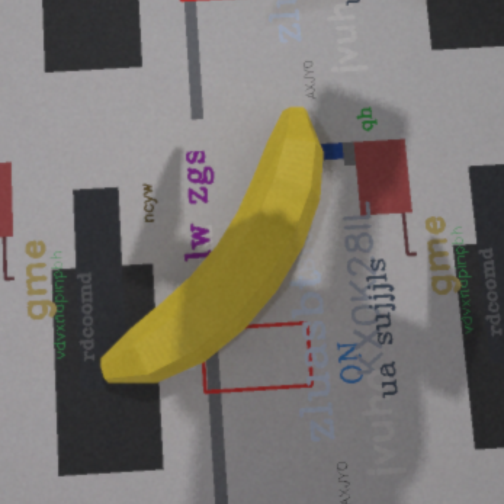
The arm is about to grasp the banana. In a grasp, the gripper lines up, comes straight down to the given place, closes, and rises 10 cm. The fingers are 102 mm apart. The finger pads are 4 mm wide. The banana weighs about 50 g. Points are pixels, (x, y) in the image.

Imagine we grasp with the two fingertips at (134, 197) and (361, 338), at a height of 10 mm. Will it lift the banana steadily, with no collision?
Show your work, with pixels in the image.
Way in: clear.
The fingers overlap it by 15 mm from their tips.
Width at the pads: 28 mm
Once gripped, the pads press on it about 5° from head-on.
Weight: about 50 g
Center of mass: (236, 260), 5 mm horizontally from the middle of where it's gripped
The pads can hold that.
Answer: Yes
